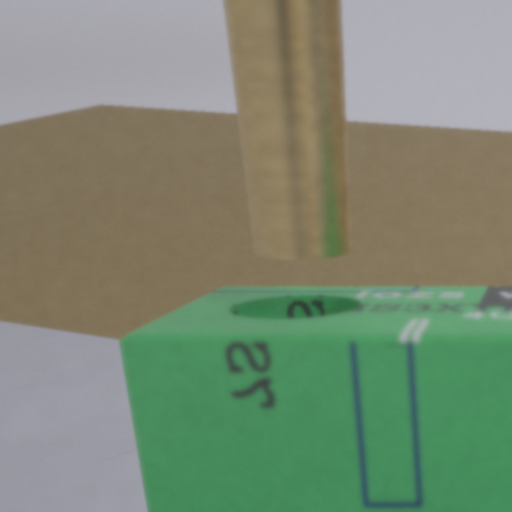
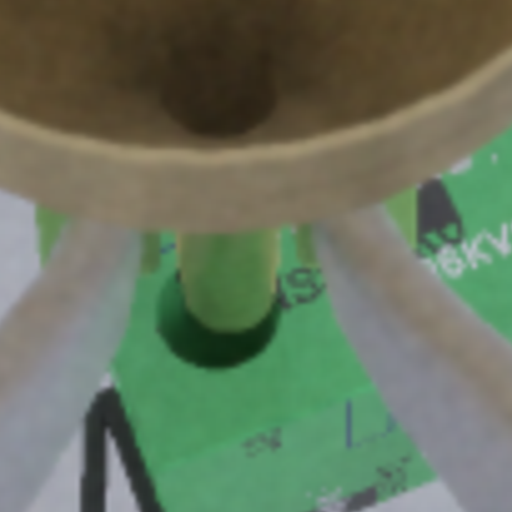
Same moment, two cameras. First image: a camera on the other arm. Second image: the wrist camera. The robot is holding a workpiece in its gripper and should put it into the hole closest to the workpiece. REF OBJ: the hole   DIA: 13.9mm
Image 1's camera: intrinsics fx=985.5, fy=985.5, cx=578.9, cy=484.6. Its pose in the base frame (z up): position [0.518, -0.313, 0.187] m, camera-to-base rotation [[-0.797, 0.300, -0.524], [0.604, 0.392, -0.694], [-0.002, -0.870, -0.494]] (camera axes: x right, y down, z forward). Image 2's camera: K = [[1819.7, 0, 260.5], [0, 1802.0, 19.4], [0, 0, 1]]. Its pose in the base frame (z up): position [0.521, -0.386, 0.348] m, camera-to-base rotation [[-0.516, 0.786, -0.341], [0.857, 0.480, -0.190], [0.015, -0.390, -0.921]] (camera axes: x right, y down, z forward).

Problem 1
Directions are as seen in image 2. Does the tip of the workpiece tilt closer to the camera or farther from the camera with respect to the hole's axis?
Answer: farther
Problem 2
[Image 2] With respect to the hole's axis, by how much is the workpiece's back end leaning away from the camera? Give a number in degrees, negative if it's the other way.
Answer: -2
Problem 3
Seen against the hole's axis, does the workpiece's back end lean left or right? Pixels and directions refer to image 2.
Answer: right
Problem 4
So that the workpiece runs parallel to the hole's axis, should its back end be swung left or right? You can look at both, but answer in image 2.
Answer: left
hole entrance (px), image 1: x=296, y=306
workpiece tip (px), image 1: x=303, y=251
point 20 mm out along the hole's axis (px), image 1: x=275, y=108
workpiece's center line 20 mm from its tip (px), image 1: x=286, y=43
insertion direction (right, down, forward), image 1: [0.00, 0.93, 0.36]
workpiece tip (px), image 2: x=229, y=288
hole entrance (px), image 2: x=218, y=310
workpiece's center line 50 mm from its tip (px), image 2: x=220, y=71
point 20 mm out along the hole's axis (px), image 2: x=206, y=236
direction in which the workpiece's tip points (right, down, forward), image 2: [0.00, 0.50, 0.87]
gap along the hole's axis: 5.9 mm
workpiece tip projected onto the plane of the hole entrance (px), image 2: x=232, y=309
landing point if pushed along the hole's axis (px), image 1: x=308, y=307
